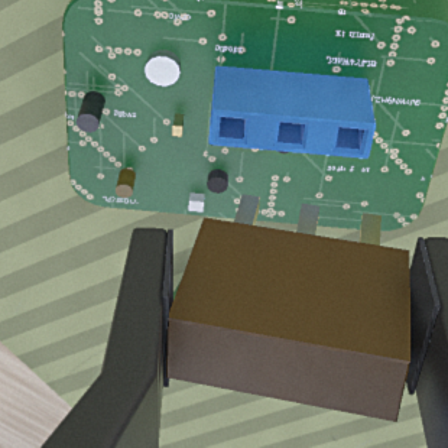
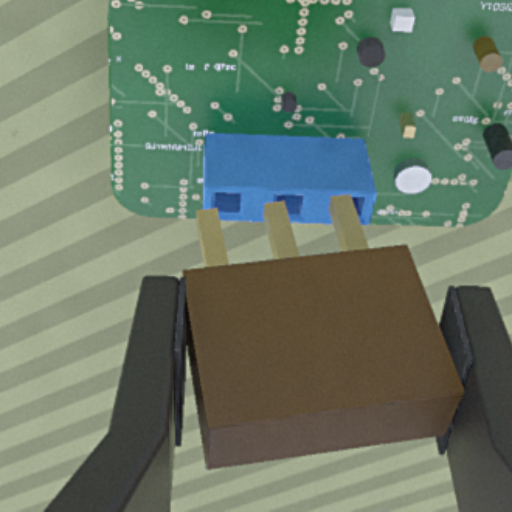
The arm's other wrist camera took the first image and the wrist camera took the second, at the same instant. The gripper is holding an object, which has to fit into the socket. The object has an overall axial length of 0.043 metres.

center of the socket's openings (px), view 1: (290, 135)
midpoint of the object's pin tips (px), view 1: (309, 212)
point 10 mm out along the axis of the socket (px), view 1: (292, 166)
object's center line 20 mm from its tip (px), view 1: (298, 276)
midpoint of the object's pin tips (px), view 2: (273, 208)
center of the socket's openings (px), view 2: (289, 207)
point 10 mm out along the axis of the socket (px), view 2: (293, 244)
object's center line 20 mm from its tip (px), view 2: (298, 302)
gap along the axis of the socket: 11.3 mm
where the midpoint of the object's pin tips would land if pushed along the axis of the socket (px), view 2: (269, 167)
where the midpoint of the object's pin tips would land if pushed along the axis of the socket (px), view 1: (307, 175)

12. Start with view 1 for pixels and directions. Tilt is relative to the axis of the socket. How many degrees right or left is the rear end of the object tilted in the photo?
8° left.

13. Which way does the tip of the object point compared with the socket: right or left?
Right

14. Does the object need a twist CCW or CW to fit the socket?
It needs a 2° twist CW.

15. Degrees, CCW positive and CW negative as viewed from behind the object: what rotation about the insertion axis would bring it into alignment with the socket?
-2°

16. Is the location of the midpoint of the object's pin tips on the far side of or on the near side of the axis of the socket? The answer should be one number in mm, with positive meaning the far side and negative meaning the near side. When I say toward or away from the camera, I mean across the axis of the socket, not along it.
10.7

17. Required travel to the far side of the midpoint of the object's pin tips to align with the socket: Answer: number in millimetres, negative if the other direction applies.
-10.7

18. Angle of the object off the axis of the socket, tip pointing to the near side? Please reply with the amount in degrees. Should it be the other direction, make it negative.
-8

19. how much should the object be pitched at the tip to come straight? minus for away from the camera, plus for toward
+8°

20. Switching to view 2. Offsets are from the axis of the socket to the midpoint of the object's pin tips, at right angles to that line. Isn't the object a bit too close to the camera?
Yes

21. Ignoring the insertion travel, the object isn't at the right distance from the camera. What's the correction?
Move it farther from the camera.

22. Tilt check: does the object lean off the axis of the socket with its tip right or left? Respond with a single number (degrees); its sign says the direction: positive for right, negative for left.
-8
